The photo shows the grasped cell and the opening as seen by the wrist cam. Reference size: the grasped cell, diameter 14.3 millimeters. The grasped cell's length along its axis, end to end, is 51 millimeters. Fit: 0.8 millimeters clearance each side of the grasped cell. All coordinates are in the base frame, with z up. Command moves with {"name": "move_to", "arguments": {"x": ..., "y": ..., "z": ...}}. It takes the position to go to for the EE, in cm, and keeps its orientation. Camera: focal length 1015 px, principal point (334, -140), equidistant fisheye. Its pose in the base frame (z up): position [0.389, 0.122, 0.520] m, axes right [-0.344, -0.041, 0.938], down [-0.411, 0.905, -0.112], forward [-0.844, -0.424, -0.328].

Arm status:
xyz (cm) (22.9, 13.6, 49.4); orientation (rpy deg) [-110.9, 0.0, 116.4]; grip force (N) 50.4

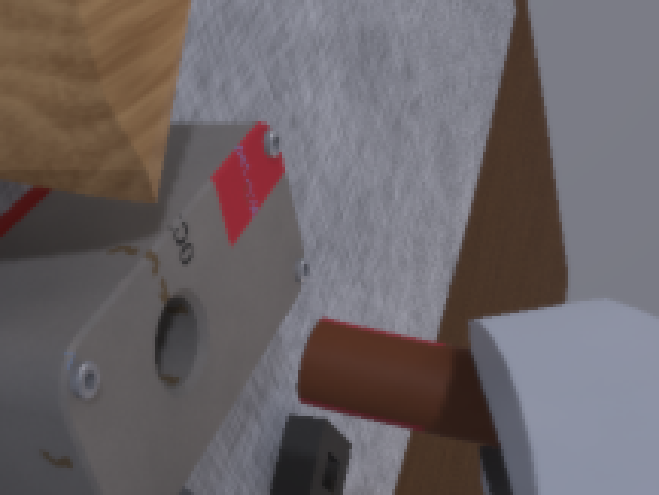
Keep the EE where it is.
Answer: {"name": "move_to", "arguments": {"x": 22.9, "y": 13.6, "z": 49.4}}

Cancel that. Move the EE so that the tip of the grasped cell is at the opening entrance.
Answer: {"name": "move_to", "arguments": {"x": 22.9, "y": 13.5, "z": 47.1}}
